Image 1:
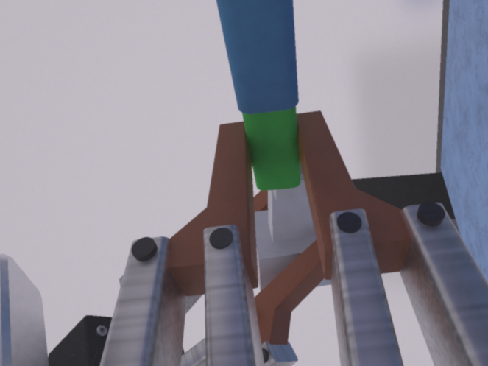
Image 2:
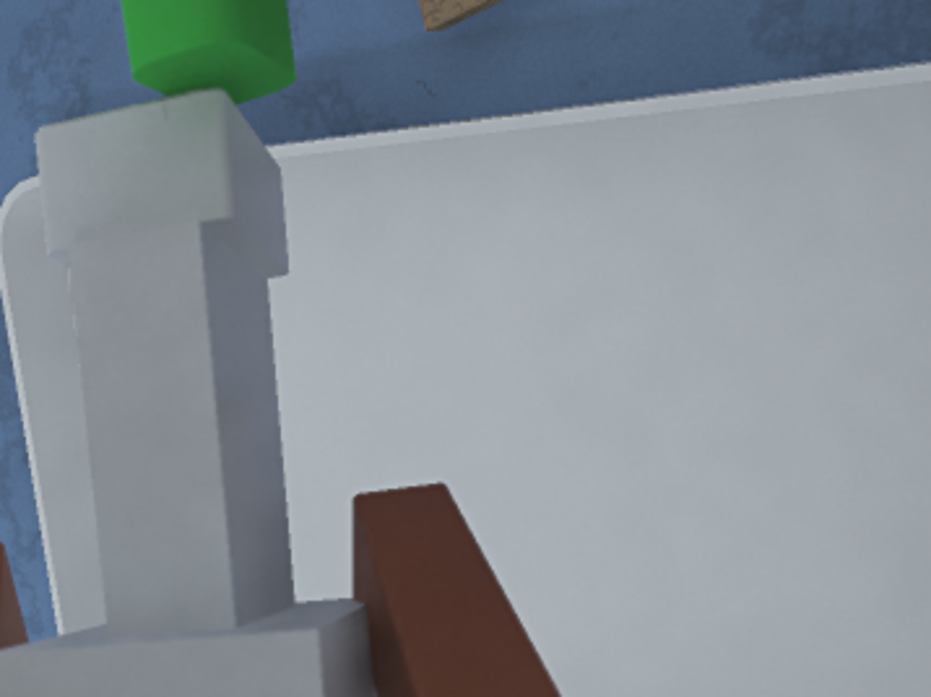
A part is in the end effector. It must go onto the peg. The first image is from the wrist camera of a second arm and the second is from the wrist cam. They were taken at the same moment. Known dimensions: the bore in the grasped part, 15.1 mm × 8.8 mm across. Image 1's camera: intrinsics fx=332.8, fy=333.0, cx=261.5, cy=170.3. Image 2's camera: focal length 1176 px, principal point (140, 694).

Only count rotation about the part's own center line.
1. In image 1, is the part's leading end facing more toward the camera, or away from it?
Toward

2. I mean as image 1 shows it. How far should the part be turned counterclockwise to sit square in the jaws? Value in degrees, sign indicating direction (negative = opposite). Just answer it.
16.4

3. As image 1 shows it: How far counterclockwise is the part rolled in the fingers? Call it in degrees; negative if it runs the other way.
-16.4
